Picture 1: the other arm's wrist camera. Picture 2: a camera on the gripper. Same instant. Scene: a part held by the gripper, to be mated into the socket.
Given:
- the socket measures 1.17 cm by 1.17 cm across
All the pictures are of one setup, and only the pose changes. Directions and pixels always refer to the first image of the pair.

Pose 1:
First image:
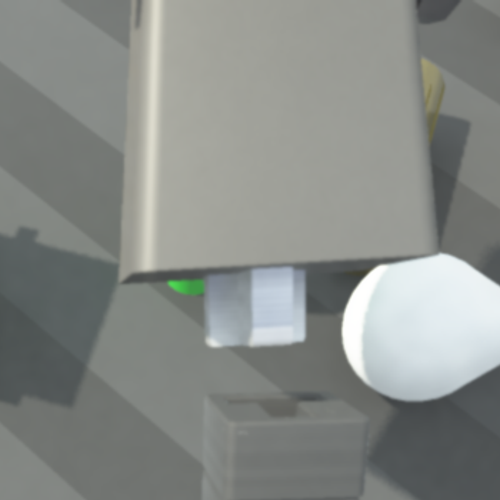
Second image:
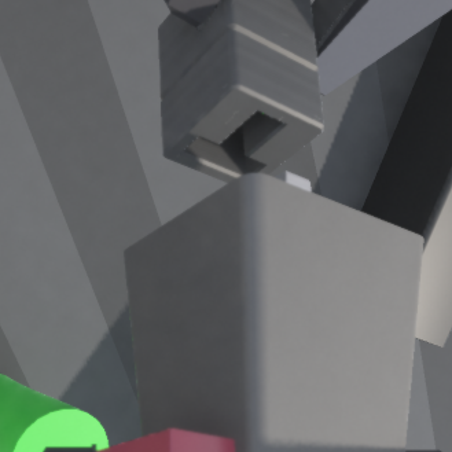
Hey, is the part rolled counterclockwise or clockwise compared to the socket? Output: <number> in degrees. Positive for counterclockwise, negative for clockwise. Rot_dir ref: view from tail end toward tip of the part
-1

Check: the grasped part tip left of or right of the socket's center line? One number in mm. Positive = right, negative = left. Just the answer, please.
-2.7

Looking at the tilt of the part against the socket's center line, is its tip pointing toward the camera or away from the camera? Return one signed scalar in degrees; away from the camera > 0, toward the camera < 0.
-6

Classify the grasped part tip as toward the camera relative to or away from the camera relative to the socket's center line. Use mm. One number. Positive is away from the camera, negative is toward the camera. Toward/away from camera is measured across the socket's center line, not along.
-2.0
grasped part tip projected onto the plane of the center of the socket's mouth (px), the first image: [259, 408]

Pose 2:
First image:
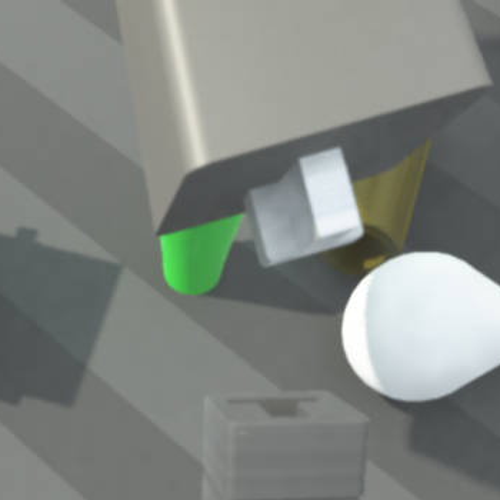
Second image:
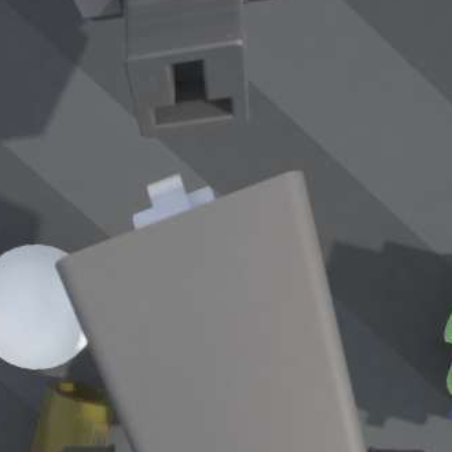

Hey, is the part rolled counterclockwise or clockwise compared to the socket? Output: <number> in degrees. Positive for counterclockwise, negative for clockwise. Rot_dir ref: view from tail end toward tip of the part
3

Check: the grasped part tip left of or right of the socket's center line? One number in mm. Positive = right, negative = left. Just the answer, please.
3.5

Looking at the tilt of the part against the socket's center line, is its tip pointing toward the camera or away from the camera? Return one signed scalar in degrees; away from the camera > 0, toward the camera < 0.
-10

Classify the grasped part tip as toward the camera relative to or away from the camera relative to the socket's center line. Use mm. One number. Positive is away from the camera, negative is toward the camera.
-1.7
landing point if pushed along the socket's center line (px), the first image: [312, 409]

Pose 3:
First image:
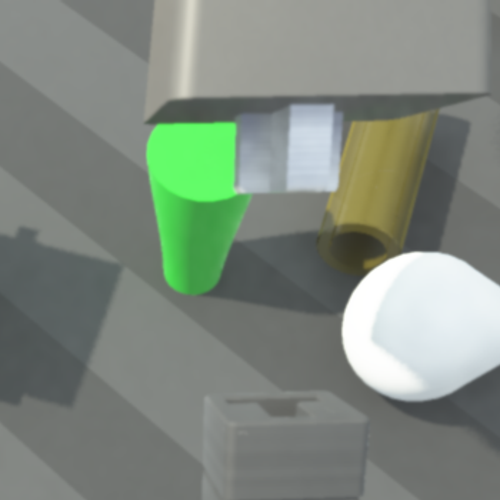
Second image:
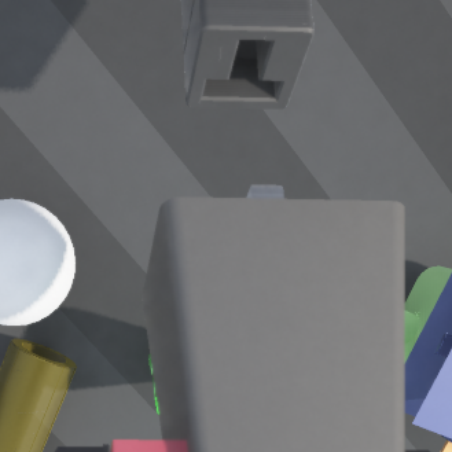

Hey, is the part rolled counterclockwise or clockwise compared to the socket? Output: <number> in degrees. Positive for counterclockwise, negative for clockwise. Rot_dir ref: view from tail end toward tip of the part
0

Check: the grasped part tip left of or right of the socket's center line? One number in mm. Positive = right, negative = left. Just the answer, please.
0.0

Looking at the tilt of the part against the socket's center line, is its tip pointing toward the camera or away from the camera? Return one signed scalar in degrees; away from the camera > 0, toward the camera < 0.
0

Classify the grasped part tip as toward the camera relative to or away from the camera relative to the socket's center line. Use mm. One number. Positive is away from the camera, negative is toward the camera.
0.0
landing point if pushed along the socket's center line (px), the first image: [282, 405]

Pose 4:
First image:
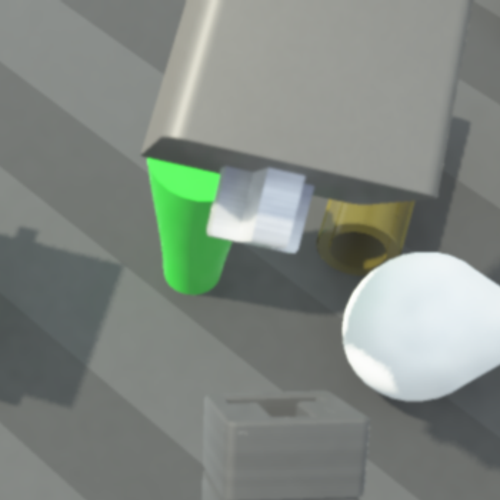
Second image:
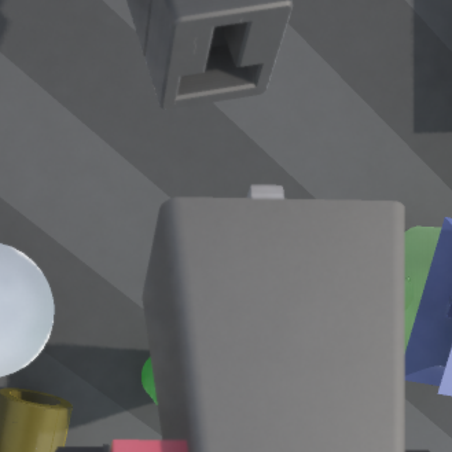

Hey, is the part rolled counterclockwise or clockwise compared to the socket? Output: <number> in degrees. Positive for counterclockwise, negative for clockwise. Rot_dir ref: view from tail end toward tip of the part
0

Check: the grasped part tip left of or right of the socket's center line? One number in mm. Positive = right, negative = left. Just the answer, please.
-3.8

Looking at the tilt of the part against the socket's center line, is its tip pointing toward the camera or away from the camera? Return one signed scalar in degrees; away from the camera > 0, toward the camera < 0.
-4

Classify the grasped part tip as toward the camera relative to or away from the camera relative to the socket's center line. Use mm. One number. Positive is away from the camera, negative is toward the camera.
8.8
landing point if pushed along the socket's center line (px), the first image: [251, 390]

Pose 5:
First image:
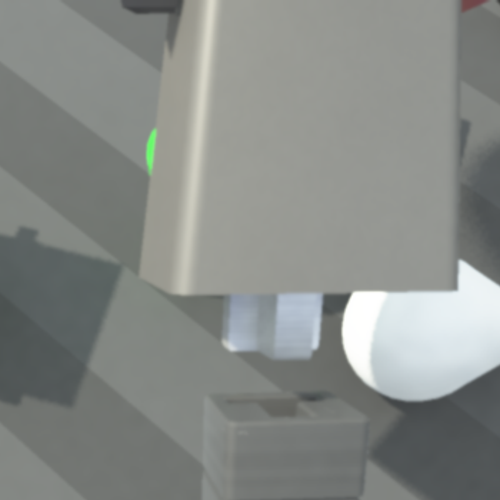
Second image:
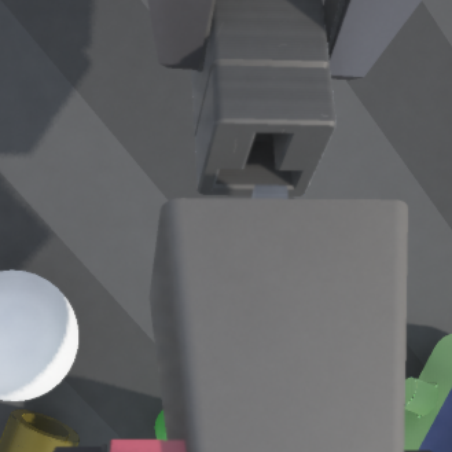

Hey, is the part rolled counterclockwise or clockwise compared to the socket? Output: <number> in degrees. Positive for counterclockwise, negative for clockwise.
2

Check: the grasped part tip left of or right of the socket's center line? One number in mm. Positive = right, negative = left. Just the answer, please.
-0.8

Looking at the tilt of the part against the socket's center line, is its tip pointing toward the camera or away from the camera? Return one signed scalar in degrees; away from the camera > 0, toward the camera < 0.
0

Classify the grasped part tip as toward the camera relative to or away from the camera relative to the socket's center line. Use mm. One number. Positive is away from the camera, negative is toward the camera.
2.4
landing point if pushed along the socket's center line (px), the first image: [276, 400]
